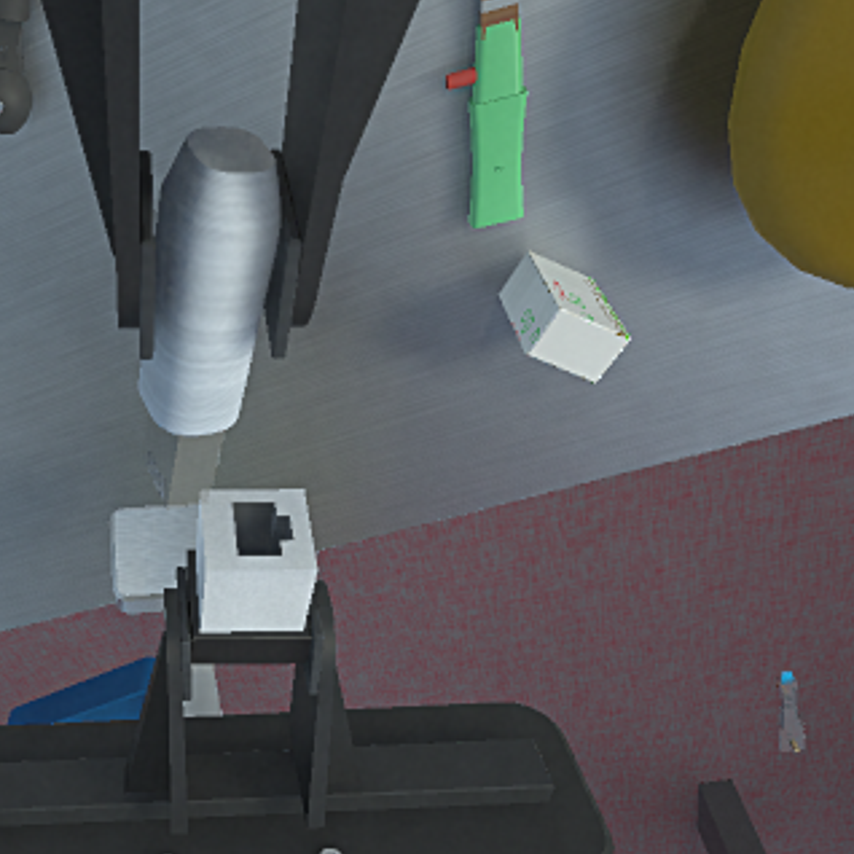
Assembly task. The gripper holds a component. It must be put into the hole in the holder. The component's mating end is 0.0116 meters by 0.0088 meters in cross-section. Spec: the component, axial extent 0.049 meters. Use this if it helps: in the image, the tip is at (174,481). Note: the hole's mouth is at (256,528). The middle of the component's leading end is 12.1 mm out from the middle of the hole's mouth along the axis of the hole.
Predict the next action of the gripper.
Swing the component's rear end 6° left, pivoting on its tip. Roll it 18° clockwise, as seen from its rear end. Move the component 13.9 mm right and 3.5 mm away from the camera. Then slide it straight in.

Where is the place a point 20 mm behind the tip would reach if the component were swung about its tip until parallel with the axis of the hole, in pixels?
(178,370)

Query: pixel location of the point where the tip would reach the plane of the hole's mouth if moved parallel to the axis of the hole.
(172,536)

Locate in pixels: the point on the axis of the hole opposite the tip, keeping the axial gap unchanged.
(265,473)
